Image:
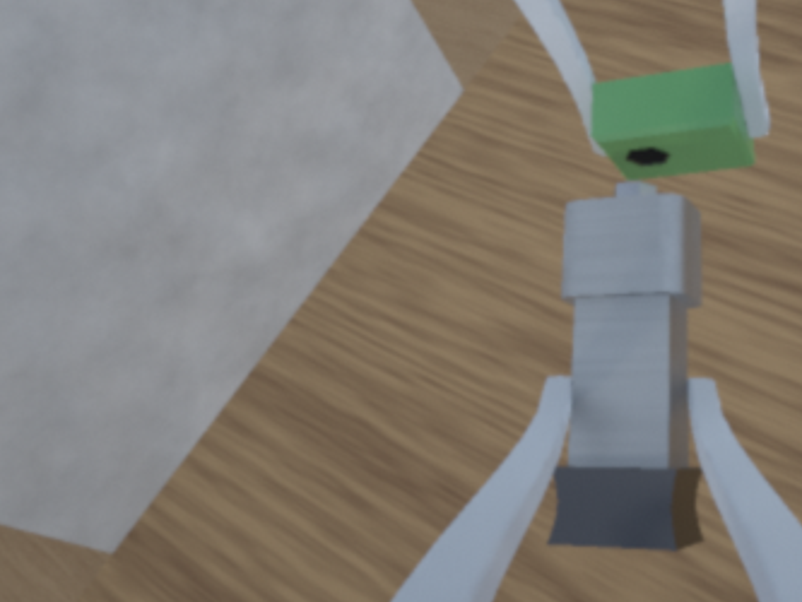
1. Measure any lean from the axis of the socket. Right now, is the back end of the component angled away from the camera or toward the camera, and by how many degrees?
Away from the camera, 6 degrees
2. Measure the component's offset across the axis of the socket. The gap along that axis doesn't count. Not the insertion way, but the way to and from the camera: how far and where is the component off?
12 mm too close to the camera
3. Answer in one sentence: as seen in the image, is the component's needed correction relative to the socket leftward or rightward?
Its needed correction is rightward.
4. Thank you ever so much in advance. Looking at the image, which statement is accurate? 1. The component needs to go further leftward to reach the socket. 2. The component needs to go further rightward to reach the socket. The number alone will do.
2
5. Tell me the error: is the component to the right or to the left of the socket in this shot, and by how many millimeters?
To the left, 3 millimeters
